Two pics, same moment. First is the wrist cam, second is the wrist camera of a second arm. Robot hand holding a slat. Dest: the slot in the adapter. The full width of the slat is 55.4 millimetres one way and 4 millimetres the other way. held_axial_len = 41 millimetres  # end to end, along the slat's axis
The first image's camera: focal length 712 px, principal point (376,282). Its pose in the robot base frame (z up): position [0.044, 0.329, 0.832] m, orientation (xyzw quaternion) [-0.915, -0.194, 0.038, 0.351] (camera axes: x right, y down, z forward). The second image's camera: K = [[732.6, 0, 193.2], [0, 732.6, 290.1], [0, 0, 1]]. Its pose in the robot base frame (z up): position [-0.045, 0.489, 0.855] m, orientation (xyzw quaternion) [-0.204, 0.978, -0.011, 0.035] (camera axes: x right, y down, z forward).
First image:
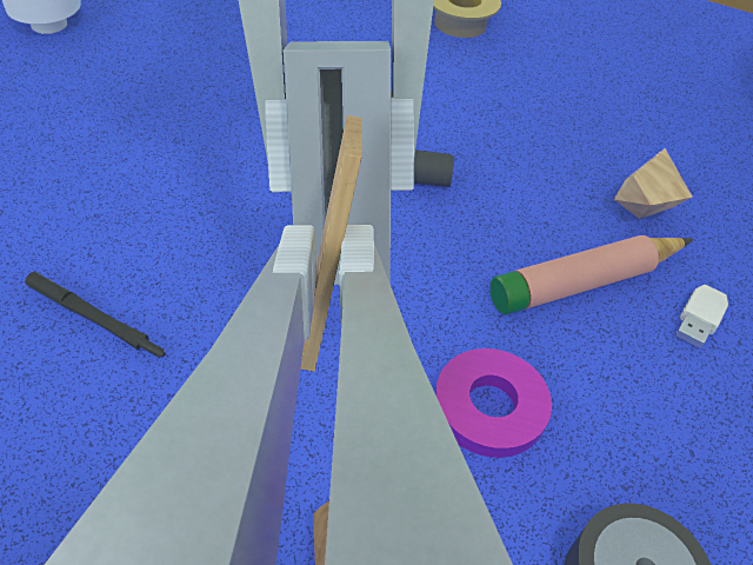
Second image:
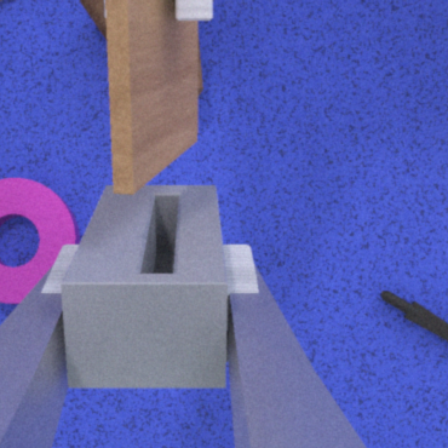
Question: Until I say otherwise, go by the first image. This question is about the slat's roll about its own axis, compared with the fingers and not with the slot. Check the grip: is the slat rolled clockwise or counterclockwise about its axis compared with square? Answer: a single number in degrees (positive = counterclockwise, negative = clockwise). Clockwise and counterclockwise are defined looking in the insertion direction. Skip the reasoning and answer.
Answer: -13
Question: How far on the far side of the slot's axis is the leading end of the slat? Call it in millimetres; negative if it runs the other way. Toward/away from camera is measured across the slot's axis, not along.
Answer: 9
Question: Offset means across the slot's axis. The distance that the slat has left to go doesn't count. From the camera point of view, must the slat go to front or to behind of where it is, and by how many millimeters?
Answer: To front, 9 mm
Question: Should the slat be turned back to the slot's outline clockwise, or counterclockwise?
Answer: counterclockwise
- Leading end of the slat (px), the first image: (334,212)
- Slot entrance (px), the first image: (333,170)
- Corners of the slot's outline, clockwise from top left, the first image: (319,69), (341,69), (346,260), (326,261)
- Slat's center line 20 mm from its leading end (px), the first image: (331,237)
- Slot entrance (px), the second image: (162,226)
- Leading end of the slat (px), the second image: (161,163)
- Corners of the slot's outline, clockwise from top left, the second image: (155,193), (178,193), (173,272), (139,272)
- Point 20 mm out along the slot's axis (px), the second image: (161,134)
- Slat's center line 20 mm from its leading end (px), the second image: (160,71)
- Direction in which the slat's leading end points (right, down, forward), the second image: [0.00, 0.93, 0.38]
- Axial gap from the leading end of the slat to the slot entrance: 12 mm
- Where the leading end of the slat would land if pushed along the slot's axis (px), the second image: (162,215)
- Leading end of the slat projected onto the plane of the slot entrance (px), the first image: (335,199)
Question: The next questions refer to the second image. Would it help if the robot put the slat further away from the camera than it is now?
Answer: No
